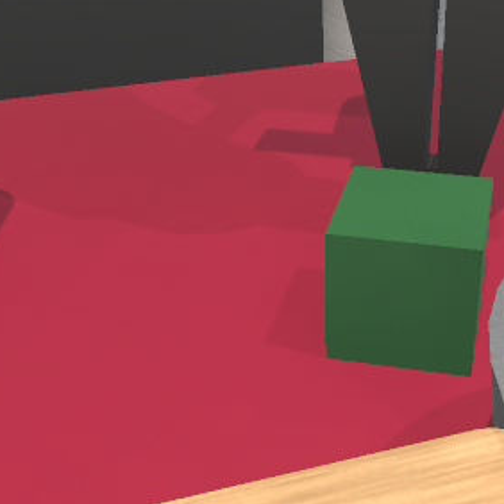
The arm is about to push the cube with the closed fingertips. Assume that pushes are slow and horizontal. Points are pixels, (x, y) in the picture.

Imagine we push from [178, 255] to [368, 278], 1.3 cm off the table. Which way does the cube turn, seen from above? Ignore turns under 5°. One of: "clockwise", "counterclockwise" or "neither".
neither
